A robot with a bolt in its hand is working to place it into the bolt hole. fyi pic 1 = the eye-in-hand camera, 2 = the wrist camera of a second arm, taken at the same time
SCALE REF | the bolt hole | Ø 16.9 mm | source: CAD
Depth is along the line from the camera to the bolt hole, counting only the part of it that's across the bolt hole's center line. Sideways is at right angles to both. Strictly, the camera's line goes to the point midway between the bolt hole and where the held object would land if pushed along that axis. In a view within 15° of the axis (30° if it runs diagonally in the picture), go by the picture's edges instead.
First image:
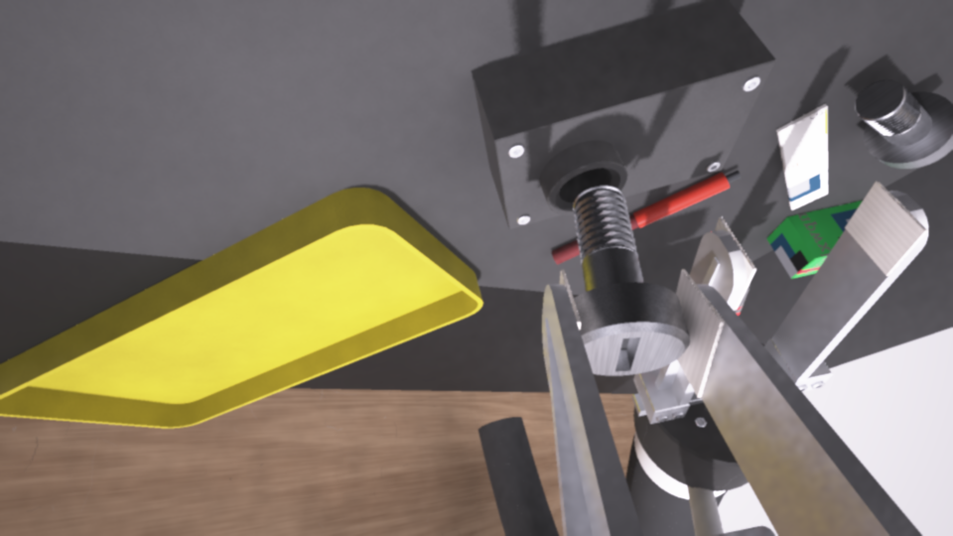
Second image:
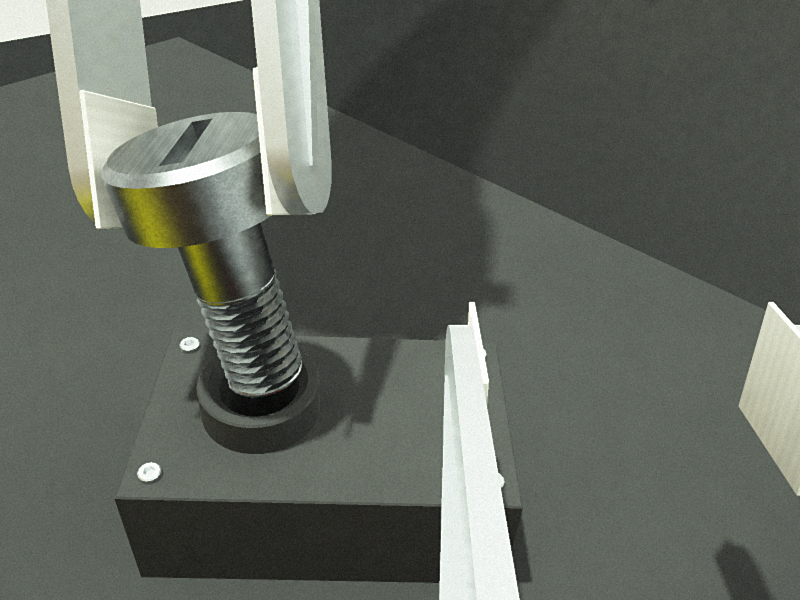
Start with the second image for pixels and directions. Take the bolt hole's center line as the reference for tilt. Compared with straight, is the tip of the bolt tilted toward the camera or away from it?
The tip is tilted 10° toward the camera.
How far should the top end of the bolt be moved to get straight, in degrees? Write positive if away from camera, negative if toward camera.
-10°
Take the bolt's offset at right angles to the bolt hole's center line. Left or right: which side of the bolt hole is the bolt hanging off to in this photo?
right
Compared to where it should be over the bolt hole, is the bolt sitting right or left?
right
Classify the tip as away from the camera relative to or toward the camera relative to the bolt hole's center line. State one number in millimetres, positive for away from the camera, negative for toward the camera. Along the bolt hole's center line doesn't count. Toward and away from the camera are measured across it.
-2.2
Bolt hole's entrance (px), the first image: (587, 190)
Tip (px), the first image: (598, 201)
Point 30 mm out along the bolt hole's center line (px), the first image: (623, 274)
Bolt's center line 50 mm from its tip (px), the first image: (626, 351)
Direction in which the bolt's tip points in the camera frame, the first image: [0.00, -0.83, 0.55]
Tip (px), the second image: (266, 374)
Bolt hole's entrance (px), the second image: (258, 379)
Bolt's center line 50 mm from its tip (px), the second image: (189, 147)
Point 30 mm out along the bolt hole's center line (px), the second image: (246, 267)
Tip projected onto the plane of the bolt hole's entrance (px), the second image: (267, 386)
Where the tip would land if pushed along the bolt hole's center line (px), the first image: (594, 192)
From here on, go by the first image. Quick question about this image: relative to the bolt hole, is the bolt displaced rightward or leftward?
It's displaced rightward.
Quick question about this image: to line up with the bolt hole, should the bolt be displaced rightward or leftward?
It should be displaced leftward.
